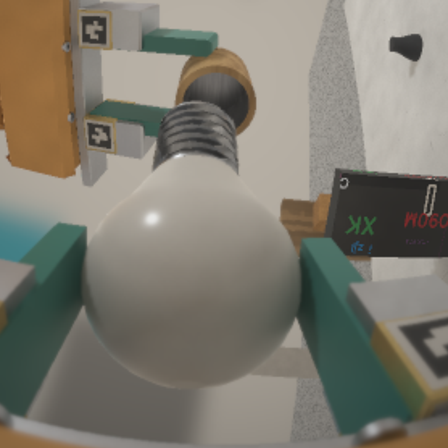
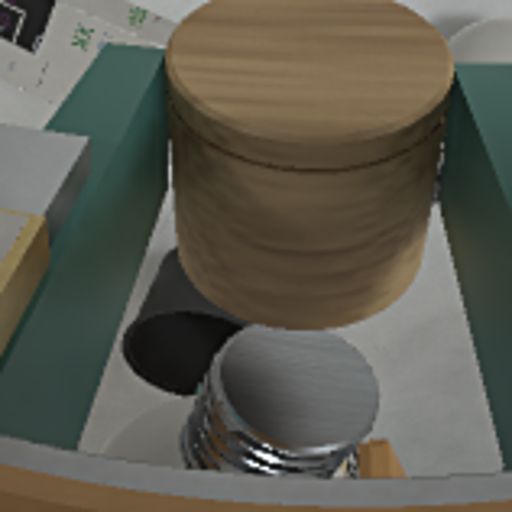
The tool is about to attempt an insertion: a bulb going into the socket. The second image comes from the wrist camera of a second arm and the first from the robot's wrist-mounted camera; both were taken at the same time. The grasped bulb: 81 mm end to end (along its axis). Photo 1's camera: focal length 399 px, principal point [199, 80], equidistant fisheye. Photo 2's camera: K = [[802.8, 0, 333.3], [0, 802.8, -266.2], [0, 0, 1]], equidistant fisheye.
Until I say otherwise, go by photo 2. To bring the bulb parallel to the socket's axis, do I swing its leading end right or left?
left
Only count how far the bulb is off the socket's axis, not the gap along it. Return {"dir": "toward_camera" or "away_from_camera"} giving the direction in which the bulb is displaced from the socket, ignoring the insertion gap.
{"dir": "toward_camera"}
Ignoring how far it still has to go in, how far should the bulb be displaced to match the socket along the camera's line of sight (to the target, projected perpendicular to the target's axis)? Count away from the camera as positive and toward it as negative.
+7 mm
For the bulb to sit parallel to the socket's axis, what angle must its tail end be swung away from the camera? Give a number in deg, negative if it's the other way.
-1
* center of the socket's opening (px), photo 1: [215, 105]
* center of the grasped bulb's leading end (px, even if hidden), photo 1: [197, 130]
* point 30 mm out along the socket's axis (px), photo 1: [217, 138]
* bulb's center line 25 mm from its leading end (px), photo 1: [195, 186]
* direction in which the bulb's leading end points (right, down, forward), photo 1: [0.02, -0.53, 0.85]
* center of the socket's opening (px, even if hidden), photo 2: [300, 237]
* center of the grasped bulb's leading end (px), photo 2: [300, 381]
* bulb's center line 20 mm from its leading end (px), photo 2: [266, 436]
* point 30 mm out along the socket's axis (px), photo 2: [294, 358]
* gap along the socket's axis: 27 mm
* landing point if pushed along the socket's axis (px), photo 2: [306, 274]
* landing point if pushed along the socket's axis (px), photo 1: [199, 102]
